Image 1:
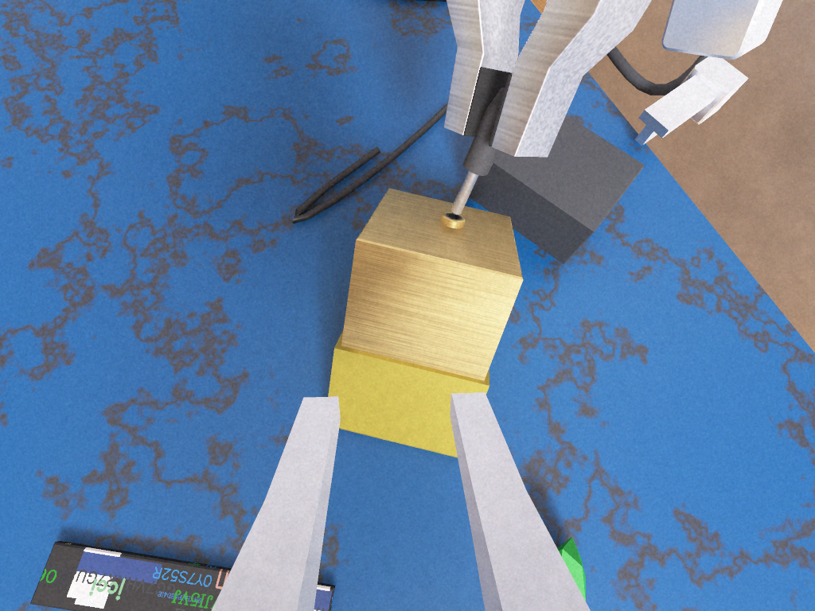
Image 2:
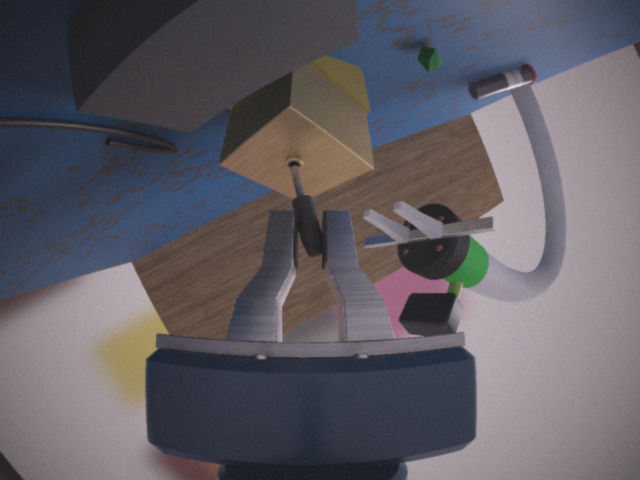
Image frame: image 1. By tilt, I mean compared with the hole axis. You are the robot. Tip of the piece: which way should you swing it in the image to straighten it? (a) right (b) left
a
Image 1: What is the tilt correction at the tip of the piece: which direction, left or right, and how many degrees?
Right, 9°
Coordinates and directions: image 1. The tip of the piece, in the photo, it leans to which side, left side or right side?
left
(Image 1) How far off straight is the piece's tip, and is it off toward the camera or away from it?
10°, away from the camera
